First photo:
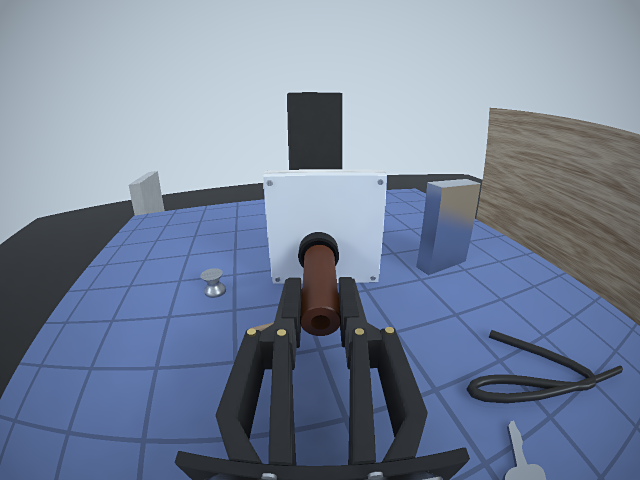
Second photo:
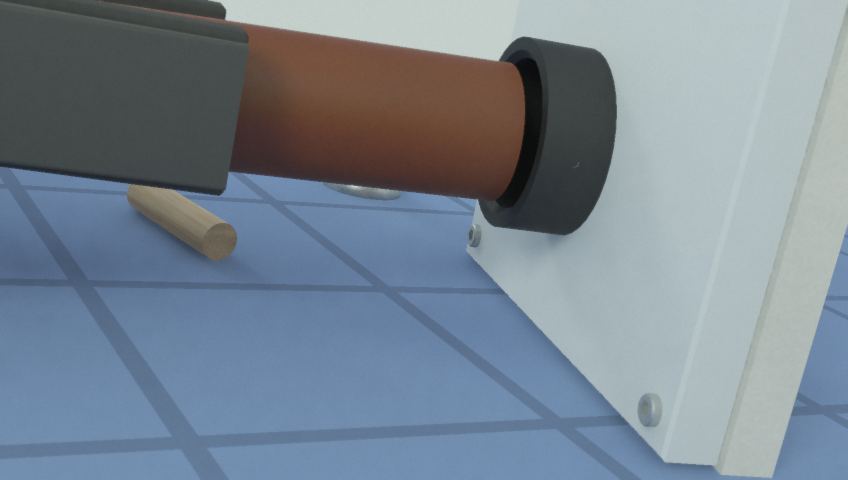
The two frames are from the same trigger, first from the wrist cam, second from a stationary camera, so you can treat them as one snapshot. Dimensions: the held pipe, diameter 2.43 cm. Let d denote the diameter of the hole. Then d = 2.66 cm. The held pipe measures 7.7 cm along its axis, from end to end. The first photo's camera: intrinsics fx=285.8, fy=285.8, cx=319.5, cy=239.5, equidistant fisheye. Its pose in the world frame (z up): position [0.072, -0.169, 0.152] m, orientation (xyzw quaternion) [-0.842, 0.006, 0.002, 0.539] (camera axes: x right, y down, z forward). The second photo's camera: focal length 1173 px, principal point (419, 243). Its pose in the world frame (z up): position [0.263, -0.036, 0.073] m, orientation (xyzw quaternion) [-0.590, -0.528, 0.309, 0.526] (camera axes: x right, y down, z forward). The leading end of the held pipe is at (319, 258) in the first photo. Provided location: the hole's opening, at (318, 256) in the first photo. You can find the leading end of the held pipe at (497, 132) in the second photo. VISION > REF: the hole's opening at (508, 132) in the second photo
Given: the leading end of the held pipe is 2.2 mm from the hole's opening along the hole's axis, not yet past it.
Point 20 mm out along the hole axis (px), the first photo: (318, 269)
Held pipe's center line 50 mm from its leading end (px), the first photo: (320, 295)
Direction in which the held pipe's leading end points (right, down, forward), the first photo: [-0.01, -0.43, 0.90]
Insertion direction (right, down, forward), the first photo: [-0.01, -0.42, 0.91]
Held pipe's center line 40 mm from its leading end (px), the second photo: (271, 102)
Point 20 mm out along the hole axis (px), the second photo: (400, 115)
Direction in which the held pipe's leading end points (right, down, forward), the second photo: [0.95, 0.09, 0.29]
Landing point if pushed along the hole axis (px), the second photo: (509, 133)
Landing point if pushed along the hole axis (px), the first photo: (319, 256)

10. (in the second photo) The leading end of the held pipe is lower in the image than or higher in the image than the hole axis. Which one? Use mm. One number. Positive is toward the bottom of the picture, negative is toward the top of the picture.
0.2

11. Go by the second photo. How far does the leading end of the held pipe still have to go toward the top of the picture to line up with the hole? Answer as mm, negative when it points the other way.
0.2

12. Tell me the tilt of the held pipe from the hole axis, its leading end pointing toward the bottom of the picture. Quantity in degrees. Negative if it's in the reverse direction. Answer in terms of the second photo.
-1
